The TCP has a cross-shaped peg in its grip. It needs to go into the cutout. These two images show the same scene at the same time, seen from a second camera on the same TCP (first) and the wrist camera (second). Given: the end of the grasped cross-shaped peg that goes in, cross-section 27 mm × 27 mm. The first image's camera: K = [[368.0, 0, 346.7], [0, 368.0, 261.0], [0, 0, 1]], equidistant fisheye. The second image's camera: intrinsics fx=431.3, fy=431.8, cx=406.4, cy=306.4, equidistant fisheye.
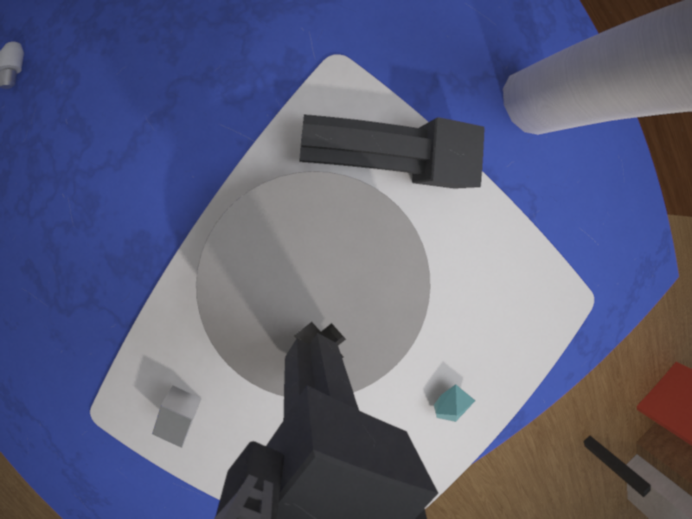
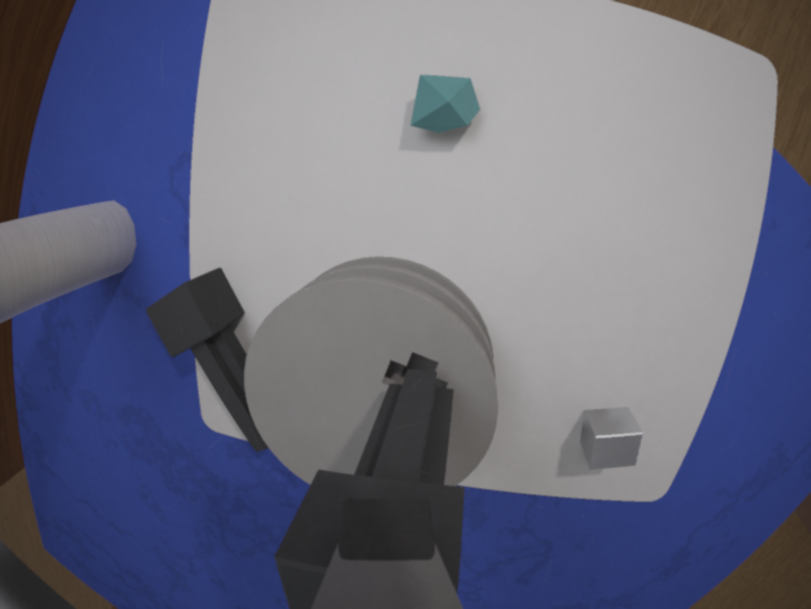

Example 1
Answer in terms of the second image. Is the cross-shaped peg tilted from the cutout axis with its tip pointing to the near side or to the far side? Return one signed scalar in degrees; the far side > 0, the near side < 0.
0
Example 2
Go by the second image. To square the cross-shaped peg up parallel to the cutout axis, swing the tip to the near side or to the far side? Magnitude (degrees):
0°
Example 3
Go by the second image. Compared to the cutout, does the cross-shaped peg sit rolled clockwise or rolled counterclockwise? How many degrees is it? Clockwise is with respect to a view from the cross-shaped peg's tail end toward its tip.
Counterclockwise, 19°
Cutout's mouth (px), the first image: (319, 346)
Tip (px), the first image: (313, 359)
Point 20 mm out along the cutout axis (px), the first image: (322, 362)
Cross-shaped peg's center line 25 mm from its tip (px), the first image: (317, 382)
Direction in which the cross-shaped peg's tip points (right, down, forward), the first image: [-0.14, -0.16, 0.98]
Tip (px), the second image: (420, 398)
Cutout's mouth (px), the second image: (414, 382)
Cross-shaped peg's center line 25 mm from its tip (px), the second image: (413, 431)
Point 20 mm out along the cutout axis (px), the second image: (408, 405)
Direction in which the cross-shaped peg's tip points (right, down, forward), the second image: [0.14, -0.30, 0.94]
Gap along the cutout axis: 0.0107 m
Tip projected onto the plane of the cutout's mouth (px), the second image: (423, 387)
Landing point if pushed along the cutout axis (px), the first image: (312, 351)
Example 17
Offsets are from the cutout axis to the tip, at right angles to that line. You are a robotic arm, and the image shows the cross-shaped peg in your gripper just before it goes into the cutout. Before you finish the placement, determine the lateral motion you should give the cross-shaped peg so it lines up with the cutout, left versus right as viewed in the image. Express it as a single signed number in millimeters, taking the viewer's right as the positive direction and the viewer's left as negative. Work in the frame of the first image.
+3.9 mm
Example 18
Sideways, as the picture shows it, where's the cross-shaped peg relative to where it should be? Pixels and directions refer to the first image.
Too far left
